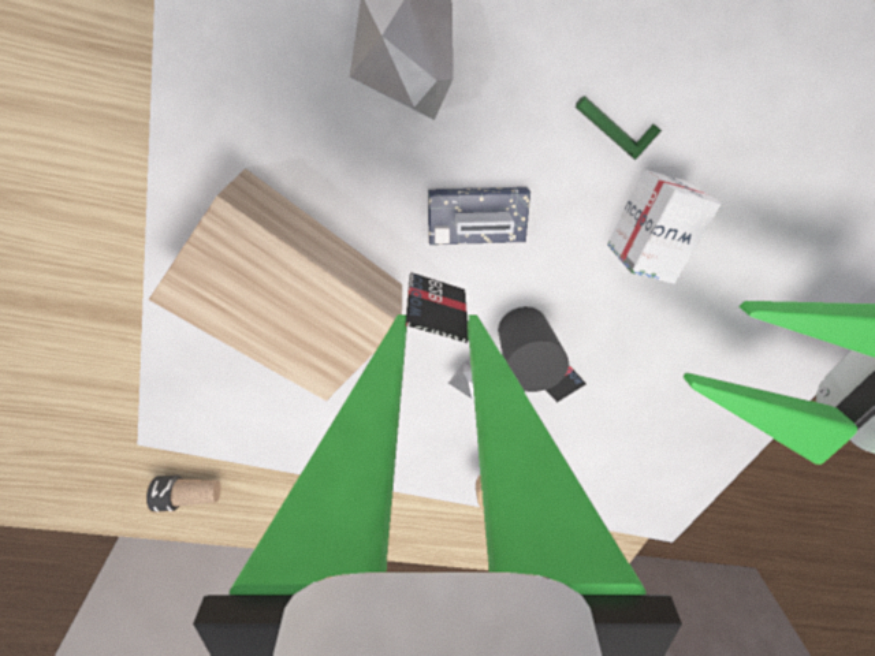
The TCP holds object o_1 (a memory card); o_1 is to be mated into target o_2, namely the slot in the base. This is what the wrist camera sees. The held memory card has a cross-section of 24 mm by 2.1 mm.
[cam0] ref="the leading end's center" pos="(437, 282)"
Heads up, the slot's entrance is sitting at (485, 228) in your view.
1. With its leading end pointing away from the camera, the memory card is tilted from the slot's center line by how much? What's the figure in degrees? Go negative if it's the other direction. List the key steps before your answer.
Leading end at (437, 282)
30 mm back along its center line: (437, 329)
If it were straight, that would be at (442, 320)
The difference has a component of 7.8 px further from the camera
At about 2.35 px/mm, that's 7.8 / 2.35 = 3.3 mm
Its back end leans asin(3.3 / 30) = 6° that way, so its leading end points nearer to the camera
=> -6

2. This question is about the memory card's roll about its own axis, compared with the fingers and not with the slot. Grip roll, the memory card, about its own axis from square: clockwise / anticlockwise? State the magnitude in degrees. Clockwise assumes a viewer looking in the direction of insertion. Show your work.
Across its leading end, its midline runs from (409, 273) to (464, 290)
Square in the fingers, that would run from (408, 282) to (466, 282)
So it's rolled about 21° clockwise
=> Clockwise, 21 degrees

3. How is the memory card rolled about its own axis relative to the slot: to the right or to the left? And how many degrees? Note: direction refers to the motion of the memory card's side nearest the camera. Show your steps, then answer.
Across its leading end, its midline runs from (409, 273) to (464, 290)
Matched to the slot, that would run from (408, 282) to (466, 281)
So it's rolled about 21° to the right
=> Right, 21 degrees

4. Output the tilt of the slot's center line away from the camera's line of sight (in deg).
23 degrees

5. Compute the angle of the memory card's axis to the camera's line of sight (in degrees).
35 degrees

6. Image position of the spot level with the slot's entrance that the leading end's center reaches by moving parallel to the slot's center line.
(431, 235)

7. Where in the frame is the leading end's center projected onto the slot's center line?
(502, 273)
